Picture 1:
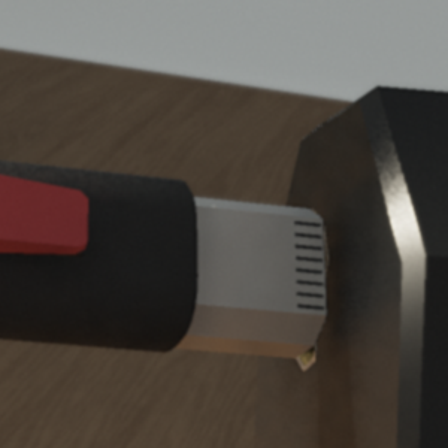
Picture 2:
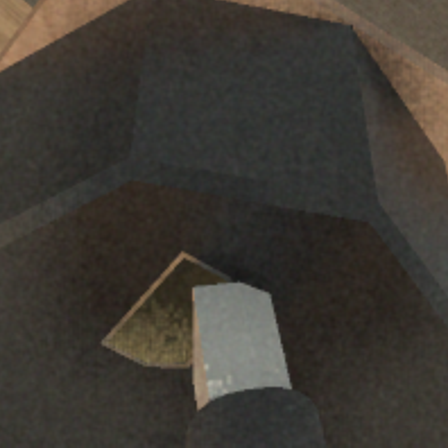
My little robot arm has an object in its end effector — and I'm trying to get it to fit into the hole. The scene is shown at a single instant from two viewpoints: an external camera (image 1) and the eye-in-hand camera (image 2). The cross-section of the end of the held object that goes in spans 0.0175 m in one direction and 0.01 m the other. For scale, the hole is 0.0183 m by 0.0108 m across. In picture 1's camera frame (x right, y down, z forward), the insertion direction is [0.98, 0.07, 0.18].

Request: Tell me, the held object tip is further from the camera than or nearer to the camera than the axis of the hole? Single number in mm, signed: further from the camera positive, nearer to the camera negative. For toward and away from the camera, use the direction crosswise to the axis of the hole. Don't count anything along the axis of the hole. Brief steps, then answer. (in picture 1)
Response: Picture 1: tip at (310, 279), hole at (312, 294)
Picture 2: tip at (230, 330), hole at (178, 318)
Let g be the gap along the axis, d the offset away from picture 1's camera, and s the offset downward in picture 1
s ≈ -1.9 mm
In picture 1 it looks 0.3 mm out along the axis: 0.97 g + 0.23 d = 0.3
In picture 2 it looks 6.9 mm across the axis (right is positive): -0.97 d - 0.26 s = 6.9
Solving: g = 1.9 mm, d = -6.6 mm
So: -6.6
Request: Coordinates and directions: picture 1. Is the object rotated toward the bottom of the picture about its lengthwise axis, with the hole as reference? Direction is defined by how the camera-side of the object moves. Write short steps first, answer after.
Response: Across its tip, its midline runs from (308, 211) to (313, 347)
Matched to the hole, that would run from (324, 210) to (297, 346)
So it's rolled about 35° toward the top of the picture
So: No
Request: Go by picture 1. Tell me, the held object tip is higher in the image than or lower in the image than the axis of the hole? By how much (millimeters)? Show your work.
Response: Tip at (310, 279), hole at (312, 294)
Gap along the axis ≈ 1.9 mm
Pushed straight in, it lands at (325, 280)
Its miss has a component of 15.6 px toward the top of the picture
Scale that way ≈ 8.03 px/mm
Offset = 15.6 / 8.03 = 1.9 mm
So: Higher, 1.9 mm
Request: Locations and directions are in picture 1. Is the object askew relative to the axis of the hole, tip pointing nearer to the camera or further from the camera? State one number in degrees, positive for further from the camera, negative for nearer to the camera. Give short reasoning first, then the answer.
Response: If it were straight, the object would be seen about 77° from end-on
It's seen about 68° from end-on
Its back end leans 77 - 68 = 9° nearer to the camera, so its tip points further from the camera
So: 9
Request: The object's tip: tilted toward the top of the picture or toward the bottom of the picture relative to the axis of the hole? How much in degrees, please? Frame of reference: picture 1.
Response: Down, 1°
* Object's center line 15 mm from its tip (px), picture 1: (195, 268)
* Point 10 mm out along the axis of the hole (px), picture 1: (234, 289)
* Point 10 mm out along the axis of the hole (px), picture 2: (174, 379)
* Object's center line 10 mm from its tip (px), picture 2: (242, 393)
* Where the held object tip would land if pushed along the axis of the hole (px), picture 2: (231, 319)
